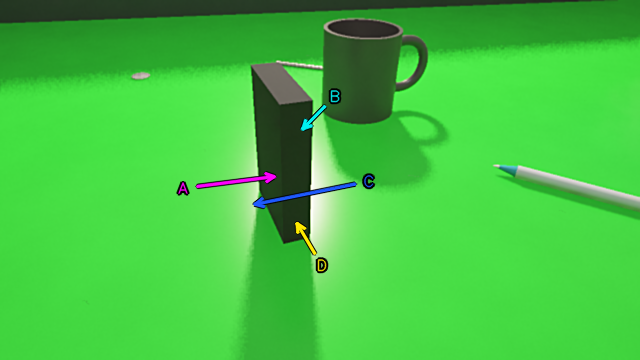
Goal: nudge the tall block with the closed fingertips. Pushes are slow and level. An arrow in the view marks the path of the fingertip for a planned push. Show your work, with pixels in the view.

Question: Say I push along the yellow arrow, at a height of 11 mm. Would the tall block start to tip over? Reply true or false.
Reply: Center of mass: (281, 152)
Path: (314, 253) to (297, 223)
The push is 11 mm up, and the edge of the base is 31 mm past the center of mass.
Tipping takes table friction over about 2.8, and most tables have less.
Answer: false
